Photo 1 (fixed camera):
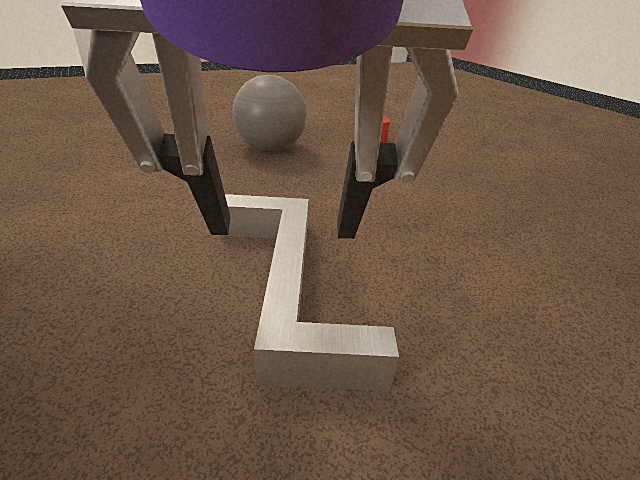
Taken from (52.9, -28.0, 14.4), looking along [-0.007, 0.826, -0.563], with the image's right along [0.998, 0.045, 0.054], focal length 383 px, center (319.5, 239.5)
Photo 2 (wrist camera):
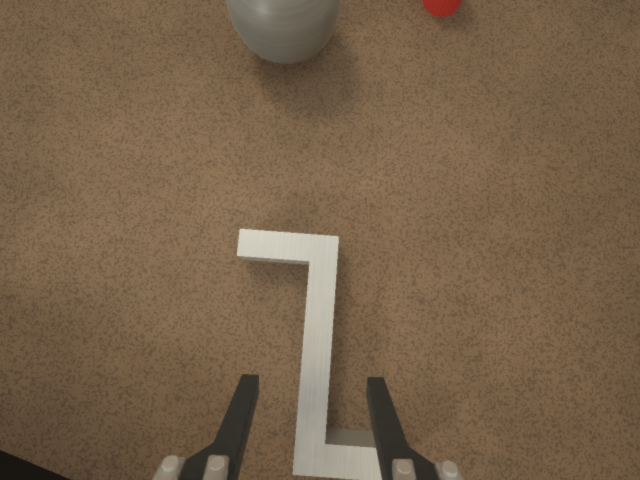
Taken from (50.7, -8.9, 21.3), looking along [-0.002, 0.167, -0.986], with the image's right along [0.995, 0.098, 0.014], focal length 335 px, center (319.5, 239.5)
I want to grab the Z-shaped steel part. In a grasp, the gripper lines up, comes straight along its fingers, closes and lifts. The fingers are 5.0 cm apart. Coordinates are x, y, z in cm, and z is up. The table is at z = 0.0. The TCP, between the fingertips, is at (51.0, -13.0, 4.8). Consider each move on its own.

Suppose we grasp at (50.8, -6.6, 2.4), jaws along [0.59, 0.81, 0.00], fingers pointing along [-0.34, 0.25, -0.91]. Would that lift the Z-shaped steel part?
No

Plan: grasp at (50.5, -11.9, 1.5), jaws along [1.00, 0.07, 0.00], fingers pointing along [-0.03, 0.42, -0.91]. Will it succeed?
Yes.

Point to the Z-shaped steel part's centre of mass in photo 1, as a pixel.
(288, 271)

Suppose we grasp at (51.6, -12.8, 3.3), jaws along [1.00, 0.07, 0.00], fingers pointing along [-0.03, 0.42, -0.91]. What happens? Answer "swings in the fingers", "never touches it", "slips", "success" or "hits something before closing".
never touches it

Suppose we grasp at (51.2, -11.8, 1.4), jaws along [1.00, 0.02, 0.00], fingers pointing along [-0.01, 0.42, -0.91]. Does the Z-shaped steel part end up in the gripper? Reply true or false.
true

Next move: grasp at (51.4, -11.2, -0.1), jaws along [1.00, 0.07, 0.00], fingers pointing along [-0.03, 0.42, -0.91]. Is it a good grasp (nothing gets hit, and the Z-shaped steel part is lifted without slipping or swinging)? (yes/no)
no

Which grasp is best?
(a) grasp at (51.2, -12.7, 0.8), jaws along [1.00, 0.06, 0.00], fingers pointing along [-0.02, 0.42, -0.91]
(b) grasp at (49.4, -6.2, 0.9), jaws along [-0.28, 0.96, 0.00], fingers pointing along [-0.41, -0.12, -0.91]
(a)

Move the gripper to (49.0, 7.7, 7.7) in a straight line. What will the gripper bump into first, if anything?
Nothing

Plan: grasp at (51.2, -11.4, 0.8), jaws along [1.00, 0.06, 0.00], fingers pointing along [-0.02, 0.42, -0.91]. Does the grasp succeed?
Yes.

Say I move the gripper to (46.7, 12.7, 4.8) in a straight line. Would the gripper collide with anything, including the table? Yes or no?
Yes

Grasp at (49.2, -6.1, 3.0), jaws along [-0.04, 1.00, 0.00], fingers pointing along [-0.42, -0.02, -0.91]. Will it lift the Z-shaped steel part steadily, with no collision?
No

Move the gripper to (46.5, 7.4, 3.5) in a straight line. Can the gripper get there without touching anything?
No

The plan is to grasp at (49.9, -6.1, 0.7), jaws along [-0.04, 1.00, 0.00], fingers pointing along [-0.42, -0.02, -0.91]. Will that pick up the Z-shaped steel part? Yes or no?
No

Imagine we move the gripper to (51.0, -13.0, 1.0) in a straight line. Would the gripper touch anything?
No.

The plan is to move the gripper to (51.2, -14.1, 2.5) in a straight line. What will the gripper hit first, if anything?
Nothing
